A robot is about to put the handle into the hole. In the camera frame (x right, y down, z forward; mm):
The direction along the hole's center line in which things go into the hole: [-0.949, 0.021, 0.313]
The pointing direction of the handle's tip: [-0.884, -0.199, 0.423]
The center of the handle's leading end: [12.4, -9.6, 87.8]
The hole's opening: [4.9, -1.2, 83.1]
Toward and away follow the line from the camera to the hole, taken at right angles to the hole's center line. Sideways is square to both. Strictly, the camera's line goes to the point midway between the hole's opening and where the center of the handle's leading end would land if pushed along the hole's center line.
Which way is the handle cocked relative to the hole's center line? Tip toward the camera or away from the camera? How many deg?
away, 8.2 deg
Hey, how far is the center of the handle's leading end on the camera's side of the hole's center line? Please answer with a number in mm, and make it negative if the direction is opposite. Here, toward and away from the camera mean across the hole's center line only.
-7.3
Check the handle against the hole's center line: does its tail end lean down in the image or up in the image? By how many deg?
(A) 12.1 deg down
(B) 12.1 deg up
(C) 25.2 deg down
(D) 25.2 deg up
A
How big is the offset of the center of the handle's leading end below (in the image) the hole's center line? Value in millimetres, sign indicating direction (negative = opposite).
-7.8
